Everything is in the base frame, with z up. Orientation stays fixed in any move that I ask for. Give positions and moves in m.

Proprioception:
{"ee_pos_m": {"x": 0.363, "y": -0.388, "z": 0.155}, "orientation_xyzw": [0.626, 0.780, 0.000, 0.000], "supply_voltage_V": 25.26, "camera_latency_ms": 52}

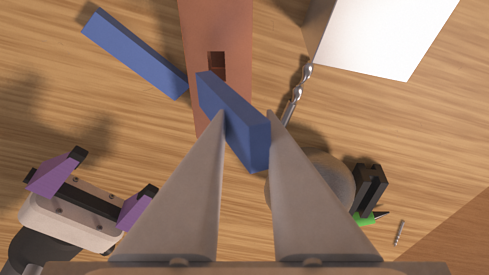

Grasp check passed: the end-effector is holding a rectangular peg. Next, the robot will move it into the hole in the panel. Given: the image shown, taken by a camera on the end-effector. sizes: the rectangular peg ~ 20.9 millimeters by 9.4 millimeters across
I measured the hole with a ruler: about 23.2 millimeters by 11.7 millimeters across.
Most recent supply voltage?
25.26 V
